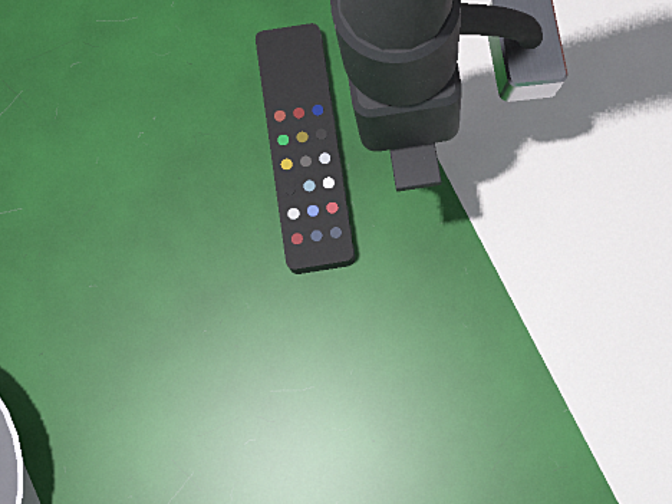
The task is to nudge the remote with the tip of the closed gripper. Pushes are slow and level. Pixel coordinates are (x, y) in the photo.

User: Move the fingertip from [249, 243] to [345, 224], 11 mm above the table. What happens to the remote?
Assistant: It slides, and turns counterclockwise by about 25° (seen from above).

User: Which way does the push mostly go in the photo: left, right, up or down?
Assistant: right
